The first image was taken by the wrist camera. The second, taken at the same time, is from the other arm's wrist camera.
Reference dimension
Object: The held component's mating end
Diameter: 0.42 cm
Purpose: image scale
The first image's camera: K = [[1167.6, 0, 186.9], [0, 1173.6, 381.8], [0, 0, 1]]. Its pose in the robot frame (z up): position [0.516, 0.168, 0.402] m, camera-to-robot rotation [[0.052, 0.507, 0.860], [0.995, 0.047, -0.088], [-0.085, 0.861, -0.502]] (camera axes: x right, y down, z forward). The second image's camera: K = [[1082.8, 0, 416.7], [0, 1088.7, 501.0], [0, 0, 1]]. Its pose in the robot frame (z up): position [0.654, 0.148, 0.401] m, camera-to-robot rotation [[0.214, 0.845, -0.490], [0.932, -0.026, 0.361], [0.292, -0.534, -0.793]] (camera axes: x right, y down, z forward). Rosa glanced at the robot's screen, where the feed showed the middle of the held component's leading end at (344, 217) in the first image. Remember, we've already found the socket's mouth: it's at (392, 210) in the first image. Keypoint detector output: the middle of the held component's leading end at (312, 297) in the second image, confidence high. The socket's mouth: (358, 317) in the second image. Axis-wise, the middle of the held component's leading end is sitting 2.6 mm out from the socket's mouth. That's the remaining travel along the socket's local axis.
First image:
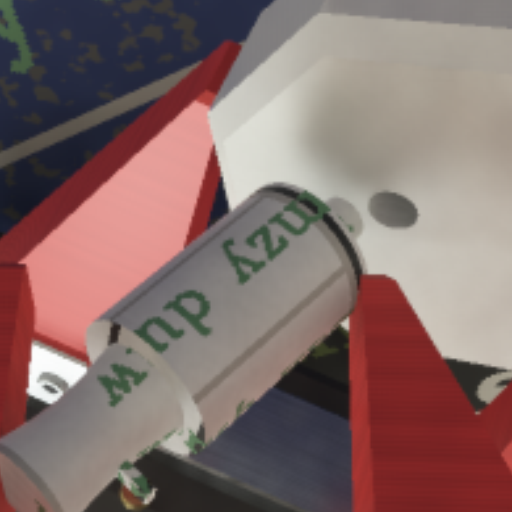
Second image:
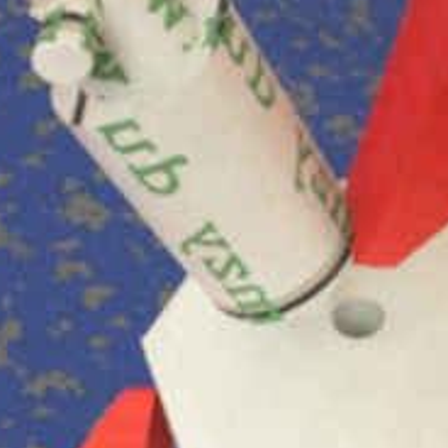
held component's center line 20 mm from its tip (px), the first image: (183, 355)
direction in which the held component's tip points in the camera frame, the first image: [0.69, -0.59, 0.42]
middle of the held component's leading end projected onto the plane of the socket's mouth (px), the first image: (353, 195)
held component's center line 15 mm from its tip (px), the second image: (216, 160)
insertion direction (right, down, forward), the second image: [0.00, 0.54, 0.84]
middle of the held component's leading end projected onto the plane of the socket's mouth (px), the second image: (315, 319)
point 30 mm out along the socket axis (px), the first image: (275, 505)
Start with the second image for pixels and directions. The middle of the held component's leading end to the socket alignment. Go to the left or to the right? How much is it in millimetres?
right, 3.6 mm
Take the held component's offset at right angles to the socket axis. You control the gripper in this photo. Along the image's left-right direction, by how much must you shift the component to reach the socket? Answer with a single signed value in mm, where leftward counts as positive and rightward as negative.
-3.6 mm
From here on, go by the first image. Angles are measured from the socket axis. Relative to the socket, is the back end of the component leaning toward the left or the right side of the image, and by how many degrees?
Toward the left side, 22 degrees
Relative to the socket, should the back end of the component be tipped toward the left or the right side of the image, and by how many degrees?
Toward the right side, 22 degrees
